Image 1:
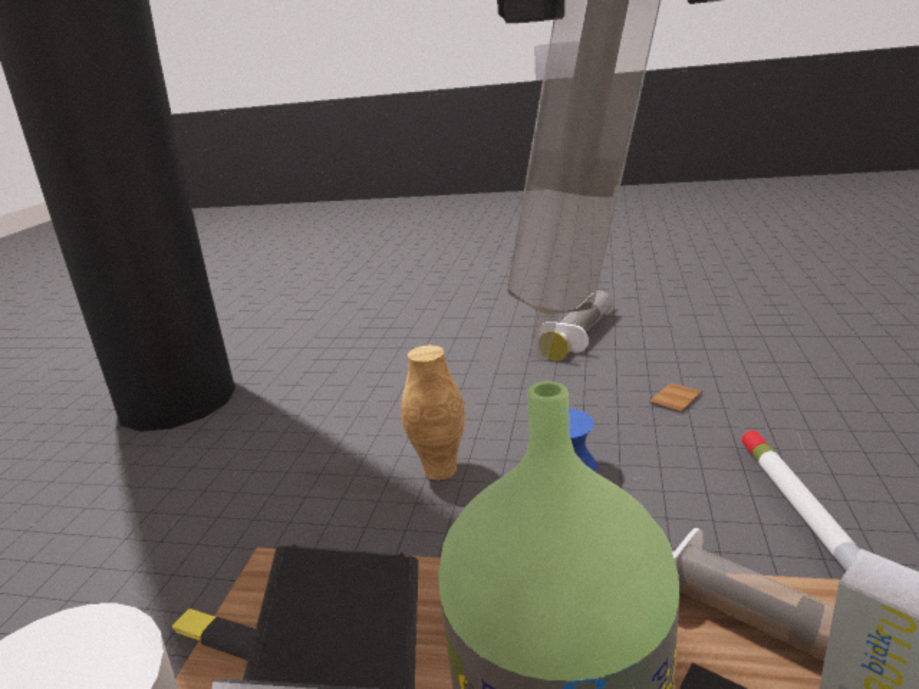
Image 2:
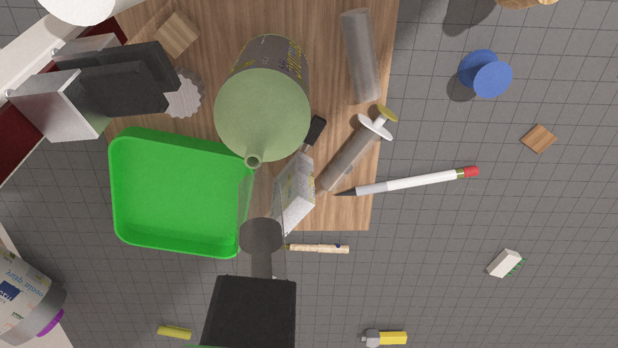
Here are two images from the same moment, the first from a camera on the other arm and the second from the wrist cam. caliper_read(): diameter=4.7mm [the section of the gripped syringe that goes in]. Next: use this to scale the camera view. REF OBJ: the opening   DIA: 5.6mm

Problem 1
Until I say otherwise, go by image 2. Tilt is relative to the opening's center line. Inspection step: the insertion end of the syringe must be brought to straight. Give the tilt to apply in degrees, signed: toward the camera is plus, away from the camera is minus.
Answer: -10.7°
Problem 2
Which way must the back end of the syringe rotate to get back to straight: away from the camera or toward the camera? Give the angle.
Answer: Toward the camera, 10.7°
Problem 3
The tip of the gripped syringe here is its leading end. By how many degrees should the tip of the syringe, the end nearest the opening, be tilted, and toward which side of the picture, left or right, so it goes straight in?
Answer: 8.6° to the right
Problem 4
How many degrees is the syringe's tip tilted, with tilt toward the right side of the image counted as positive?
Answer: -8.6°
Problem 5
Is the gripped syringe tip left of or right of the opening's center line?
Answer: right
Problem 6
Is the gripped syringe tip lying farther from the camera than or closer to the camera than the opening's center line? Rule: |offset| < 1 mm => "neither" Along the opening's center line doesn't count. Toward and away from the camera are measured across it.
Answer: closer
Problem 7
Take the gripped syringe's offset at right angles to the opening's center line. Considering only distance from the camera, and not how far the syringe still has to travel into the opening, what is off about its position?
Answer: It is too close to the camera
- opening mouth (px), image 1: (547, 390)
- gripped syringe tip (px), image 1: (538, 356)
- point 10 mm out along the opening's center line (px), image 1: (545, 346)
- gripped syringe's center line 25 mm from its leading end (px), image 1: (561, 238)
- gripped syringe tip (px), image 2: (259, 165)
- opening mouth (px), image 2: (252, 161)
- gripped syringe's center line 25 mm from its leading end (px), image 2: (260, 209)
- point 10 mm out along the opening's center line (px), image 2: (250, 173)
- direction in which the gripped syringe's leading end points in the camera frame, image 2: [-0.11, -0.72, 0.69]
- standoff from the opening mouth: 5.9 mm
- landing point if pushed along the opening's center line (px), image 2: (260, 158)
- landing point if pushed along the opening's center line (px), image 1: (539, 381)
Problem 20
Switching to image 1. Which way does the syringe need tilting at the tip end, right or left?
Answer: Right
